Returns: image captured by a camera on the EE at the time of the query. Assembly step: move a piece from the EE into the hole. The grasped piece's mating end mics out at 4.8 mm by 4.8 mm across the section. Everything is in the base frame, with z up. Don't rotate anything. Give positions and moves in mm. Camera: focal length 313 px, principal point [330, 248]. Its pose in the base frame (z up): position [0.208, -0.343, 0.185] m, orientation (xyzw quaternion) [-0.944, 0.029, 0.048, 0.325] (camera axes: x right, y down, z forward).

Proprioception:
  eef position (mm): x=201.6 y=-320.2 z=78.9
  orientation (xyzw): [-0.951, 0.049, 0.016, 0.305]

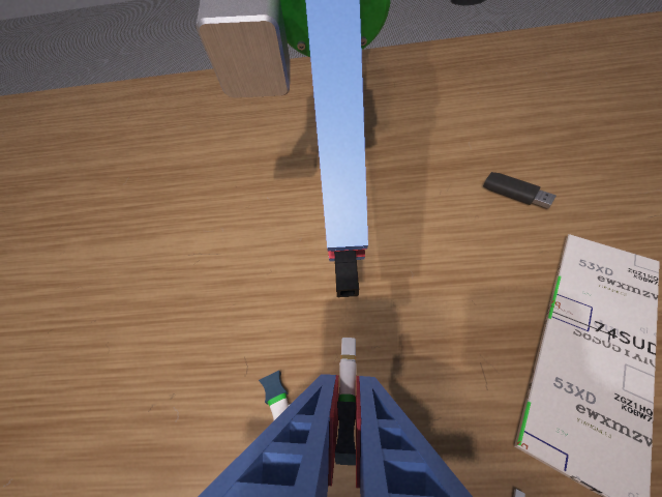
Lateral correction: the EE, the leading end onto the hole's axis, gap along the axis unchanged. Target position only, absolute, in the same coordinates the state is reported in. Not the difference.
x=202.4 y=-320.1 z=78.1
